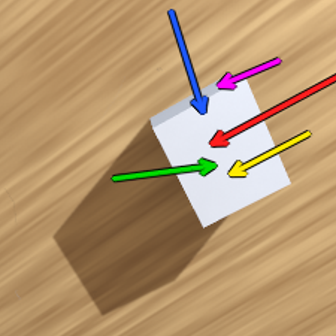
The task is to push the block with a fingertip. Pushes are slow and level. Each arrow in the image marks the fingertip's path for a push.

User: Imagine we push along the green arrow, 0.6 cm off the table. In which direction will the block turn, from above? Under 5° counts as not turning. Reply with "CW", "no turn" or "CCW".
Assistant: CCW
